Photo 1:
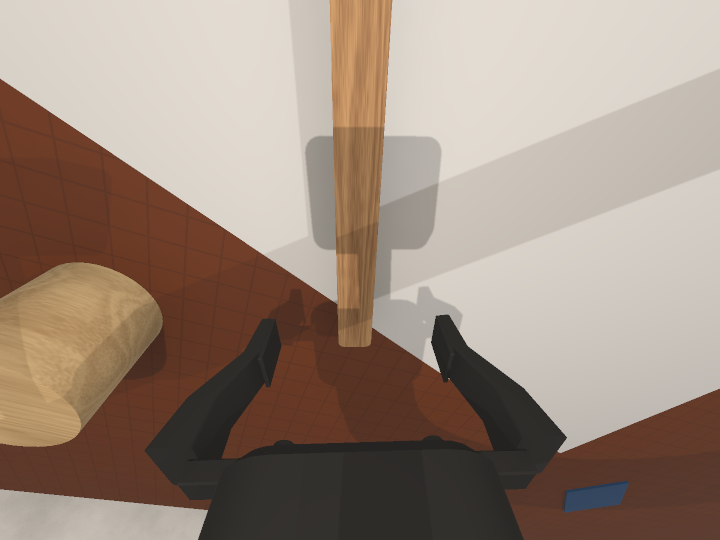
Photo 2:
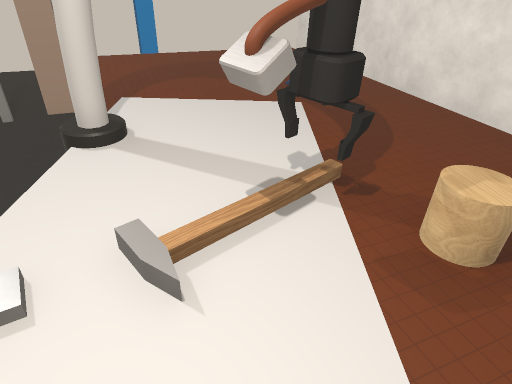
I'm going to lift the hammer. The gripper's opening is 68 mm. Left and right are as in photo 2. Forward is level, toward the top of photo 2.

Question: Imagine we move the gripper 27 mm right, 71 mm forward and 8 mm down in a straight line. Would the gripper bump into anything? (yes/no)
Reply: no
